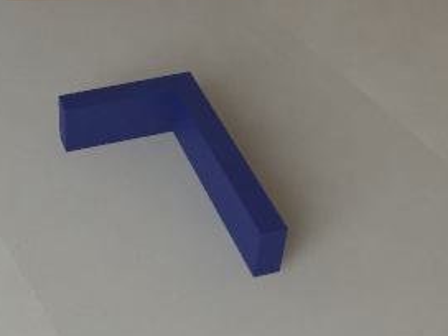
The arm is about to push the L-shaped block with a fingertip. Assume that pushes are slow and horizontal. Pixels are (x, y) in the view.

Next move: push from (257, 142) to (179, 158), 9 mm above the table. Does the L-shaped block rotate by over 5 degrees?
No
